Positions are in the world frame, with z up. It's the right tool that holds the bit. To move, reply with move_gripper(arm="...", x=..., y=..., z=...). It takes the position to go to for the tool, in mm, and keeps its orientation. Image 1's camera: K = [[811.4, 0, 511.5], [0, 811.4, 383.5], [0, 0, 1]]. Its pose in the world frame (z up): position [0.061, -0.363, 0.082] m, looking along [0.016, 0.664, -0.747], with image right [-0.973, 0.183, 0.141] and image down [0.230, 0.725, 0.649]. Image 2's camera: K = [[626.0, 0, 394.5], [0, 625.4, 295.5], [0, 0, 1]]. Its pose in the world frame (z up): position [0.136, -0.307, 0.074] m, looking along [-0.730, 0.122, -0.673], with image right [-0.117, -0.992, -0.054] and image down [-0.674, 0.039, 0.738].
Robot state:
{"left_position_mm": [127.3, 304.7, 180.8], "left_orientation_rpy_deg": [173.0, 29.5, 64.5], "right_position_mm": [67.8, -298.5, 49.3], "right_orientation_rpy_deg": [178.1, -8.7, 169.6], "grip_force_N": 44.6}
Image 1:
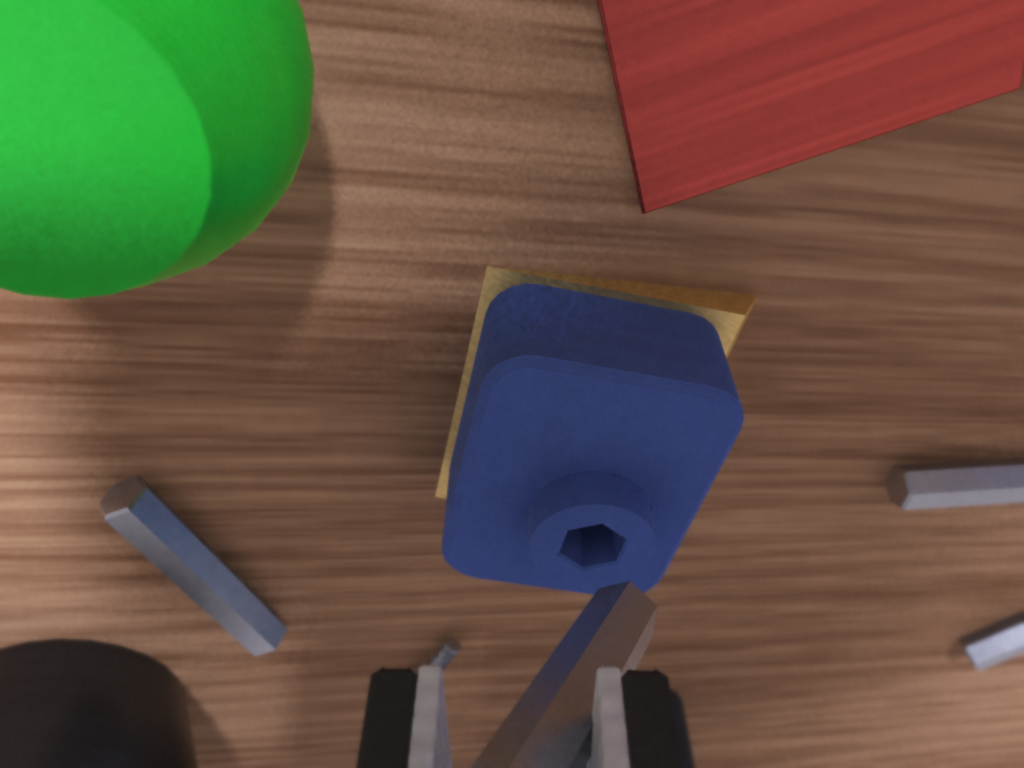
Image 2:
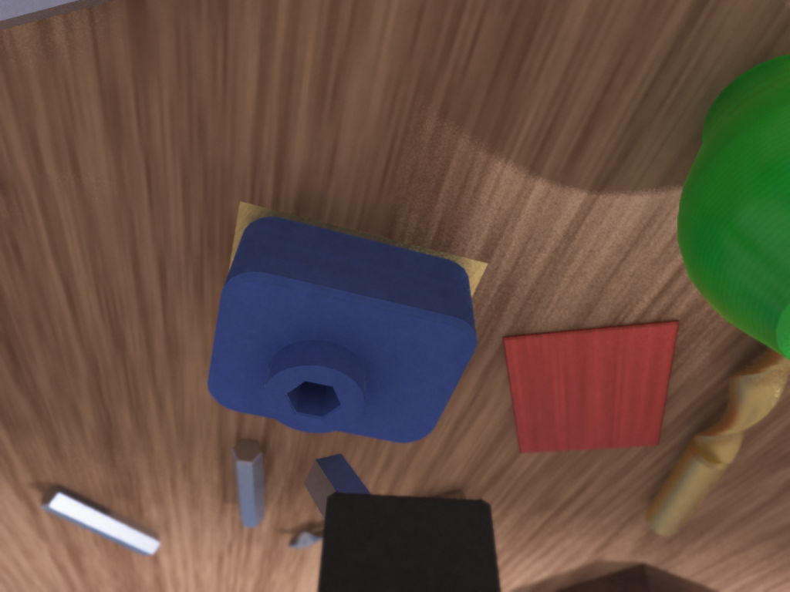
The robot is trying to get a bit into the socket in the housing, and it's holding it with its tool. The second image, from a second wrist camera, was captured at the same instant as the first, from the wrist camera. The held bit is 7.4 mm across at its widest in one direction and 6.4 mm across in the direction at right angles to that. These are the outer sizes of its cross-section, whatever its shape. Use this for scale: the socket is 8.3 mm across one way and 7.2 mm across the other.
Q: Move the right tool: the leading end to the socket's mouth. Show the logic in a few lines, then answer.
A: Now at [67.8, -298.5, 49.3]
Move by [1.6, 3.3, -11.3]
x: 67.8 + 1.6 = 69.4
y: -298.5 + 3.3 = -295.2
z: 49.3 - 11.3 = 38.0
Answer: move_gripper(arm="right", x=69.4, y=-295.2, z=38.0)
